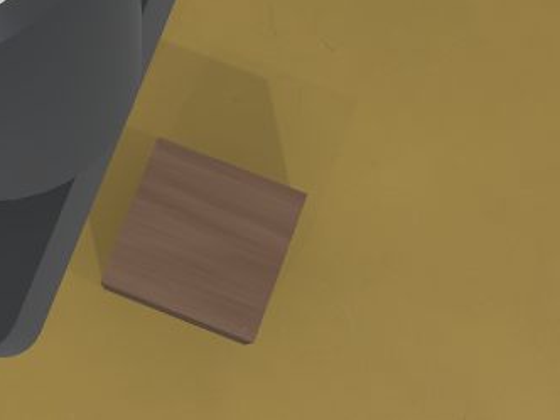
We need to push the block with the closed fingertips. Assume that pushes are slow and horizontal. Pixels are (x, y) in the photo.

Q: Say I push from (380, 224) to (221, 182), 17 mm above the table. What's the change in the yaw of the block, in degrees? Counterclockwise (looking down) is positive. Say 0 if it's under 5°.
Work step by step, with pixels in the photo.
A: In the photo, it goes mostly left.
The center of mass is at (202, 243).
The push's line passes above the center of mass.
Pushing left, above the center of mass, turns it counterclockwise.
Answer: 32
